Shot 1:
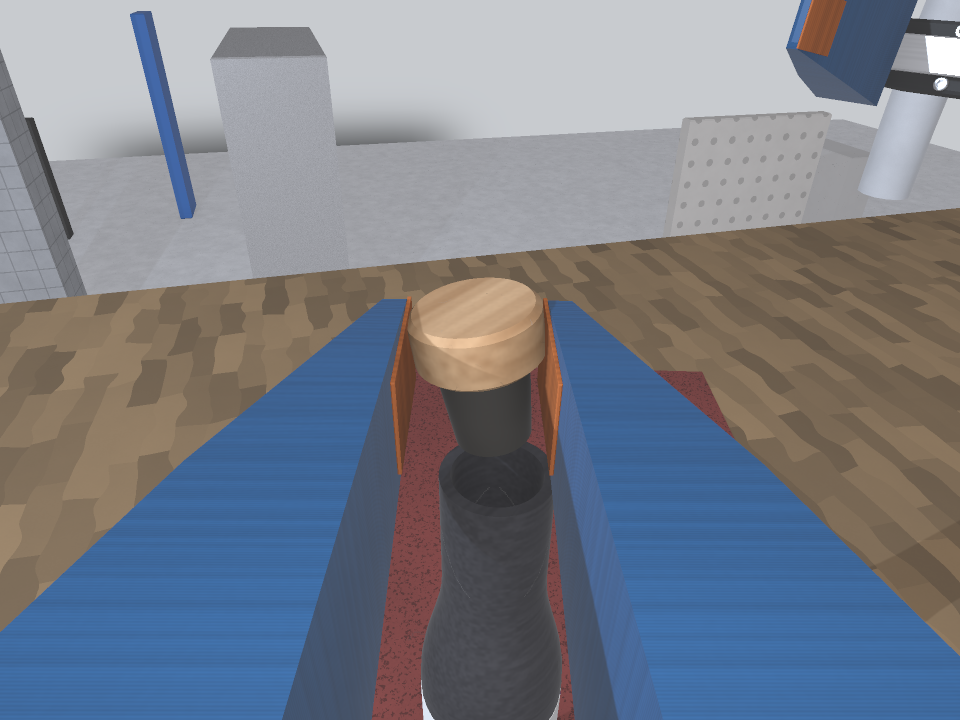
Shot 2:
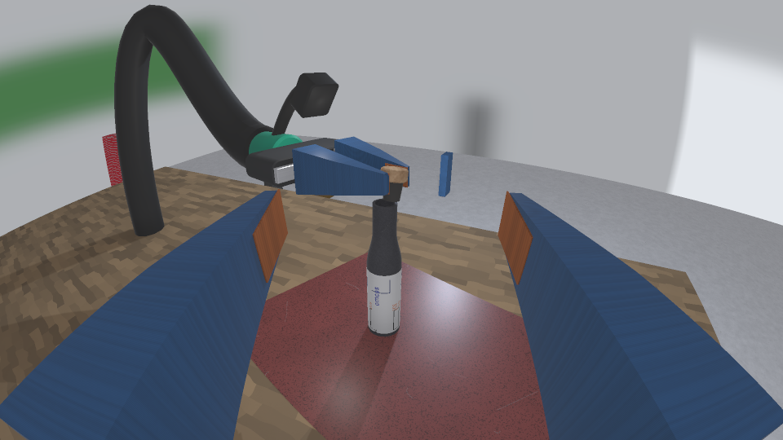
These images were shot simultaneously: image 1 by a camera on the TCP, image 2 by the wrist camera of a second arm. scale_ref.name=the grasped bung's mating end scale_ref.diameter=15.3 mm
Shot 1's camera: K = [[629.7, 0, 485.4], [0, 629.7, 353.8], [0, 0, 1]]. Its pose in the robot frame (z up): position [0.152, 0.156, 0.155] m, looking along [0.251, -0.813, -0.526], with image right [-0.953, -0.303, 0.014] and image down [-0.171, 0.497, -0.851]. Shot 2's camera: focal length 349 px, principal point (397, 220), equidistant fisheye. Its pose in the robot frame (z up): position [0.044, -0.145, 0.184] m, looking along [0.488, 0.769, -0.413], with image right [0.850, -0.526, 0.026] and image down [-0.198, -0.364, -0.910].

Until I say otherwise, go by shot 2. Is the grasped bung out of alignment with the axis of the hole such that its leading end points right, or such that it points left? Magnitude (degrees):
left, 5°
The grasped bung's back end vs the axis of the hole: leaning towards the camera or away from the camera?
away
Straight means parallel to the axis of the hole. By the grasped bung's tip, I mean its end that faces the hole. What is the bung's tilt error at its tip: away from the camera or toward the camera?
The tip is off by 7° toward the camera.
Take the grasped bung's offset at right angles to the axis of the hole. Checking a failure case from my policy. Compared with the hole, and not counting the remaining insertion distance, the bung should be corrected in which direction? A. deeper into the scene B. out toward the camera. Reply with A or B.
A
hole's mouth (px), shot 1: (497, 473)
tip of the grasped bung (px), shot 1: (493, 431)
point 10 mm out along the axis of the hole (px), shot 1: (499, 426)
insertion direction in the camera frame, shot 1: [-0.01, 0.85, 0.53]
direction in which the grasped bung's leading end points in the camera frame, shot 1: [0.13, 0.84, 0.53]
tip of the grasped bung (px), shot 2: (391, 199)
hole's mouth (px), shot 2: (384, 202)
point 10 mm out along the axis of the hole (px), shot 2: (385, 191)
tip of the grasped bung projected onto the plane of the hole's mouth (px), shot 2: (391, 204)
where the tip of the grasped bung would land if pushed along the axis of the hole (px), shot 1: (493, 449)
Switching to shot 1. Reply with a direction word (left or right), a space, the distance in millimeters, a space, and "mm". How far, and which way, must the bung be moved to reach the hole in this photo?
right 1 mm
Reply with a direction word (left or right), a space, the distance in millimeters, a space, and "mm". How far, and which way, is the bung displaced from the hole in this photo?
left 1 mm
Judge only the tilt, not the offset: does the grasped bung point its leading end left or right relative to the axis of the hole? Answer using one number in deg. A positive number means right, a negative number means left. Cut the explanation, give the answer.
+8
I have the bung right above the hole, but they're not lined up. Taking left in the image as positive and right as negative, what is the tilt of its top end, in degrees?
8°
